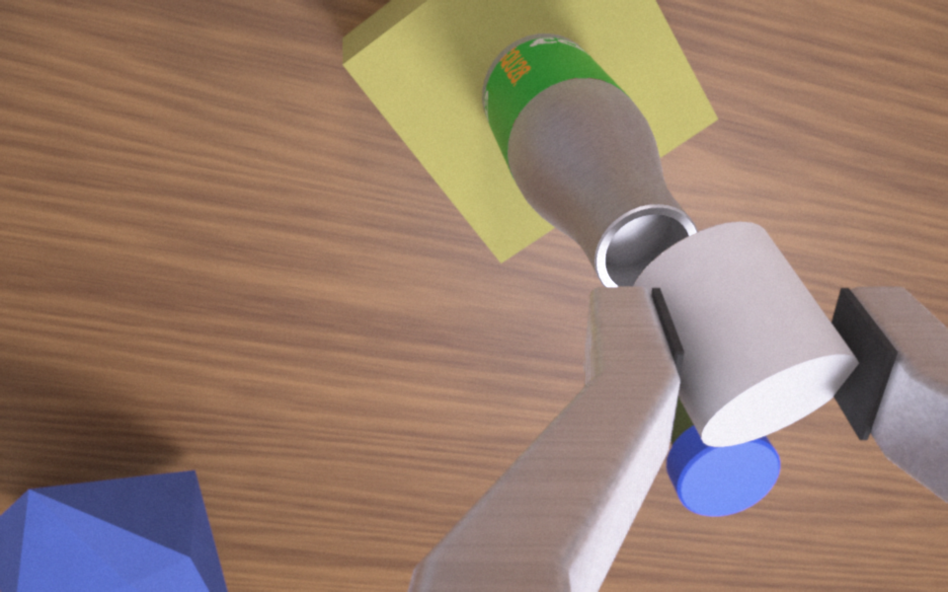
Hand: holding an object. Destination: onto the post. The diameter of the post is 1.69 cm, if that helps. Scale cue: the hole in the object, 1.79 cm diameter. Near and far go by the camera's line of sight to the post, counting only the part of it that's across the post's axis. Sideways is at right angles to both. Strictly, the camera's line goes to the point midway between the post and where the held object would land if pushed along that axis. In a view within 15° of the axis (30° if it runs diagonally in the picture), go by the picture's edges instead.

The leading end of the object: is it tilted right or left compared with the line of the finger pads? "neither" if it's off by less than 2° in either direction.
left

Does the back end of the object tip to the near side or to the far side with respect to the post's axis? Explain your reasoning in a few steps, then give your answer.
If it were straight, the object would be seen about 38° from end-on
It's seen about 63° from end-on
Its back end leans 63 - 38 = 25° to the far side, so its leading end points to the near side
Final answer: far side

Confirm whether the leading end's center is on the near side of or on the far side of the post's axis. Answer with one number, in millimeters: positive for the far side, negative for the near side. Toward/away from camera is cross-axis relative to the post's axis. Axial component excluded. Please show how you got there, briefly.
Leading end at (697, 272), post at (648, 254)
Gap along the axis ≈ 12.7 mm
Pushed straight on, it lands at (666, 231)
Its miss has a component of 8.8 px to the near side
Scale that way ≈ 5.32 px/mm
Offset = 8.8 / 5.32 = 1.7 mm
Final answer: -1.7
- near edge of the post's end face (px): (621, 217)
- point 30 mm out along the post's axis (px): (725, 370)
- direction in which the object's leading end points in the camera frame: [-0.32, -0.78, 0.54]
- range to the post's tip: 12.9 cm
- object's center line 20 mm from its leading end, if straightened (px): (759, 355)
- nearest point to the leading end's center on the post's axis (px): (676, 297)
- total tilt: 25°
